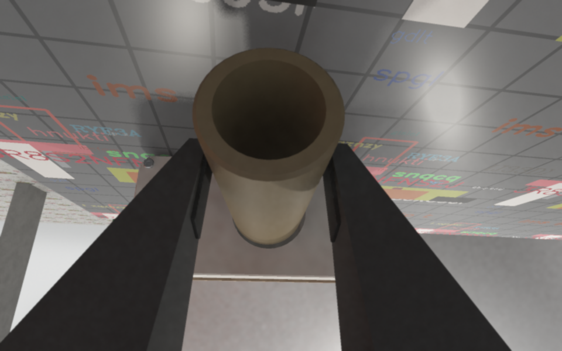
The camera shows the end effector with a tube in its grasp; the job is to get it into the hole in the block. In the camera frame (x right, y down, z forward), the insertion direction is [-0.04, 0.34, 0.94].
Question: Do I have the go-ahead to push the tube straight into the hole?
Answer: Yes. It's lined up and straight, so guide it straight in.
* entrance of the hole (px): (268, 211)
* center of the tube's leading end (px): (267, 209)
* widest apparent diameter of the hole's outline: 74 px
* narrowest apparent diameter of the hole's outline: 72 px
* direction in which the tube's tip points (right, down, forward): [-0.04, 0.34, 0.94]
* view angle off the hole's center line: 13°
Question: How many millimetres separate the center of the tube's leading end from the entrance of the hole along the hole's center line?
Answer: Can't tell exactly from nearly end-on: probably 0 to 13 mm. A look from the side would help.
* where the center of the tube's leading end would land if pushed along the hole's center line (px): (267, 212)
